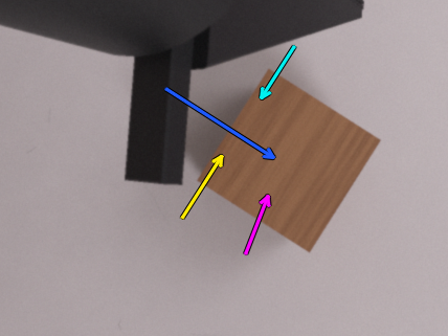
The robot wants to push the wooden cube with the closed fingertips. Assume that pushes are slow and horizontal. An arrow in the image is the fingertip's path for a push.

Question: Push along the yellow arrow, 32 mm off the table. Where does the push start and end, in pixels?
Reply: From (182, 217) to (221, 156)

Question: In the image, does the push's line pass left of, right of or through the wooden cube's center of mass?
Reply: Left of it

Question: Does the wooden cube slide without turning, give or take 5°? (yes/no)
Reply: no
